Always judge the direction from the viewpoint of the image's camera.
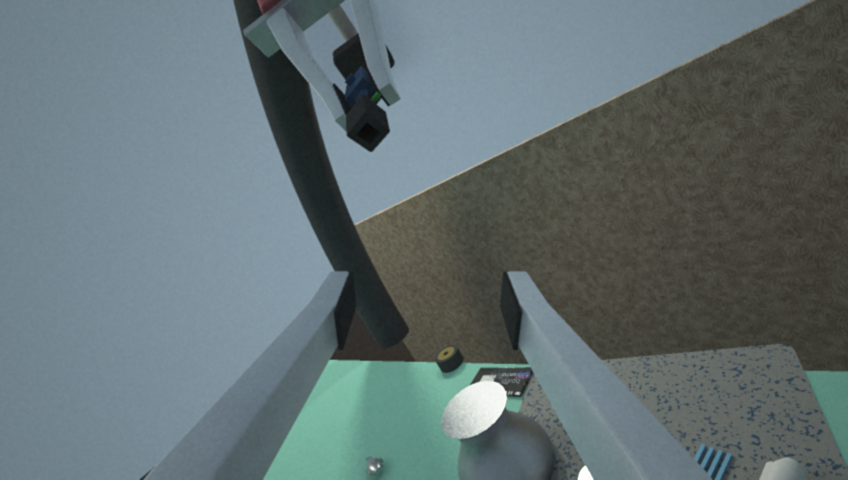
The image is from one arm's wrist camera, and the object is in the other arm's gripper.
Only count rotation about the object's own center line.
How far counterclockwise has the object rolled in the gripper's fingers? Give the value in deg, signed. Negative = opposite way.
18
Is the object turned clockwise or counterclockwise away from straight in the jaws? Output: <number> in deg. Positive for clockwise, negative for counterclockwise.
-18
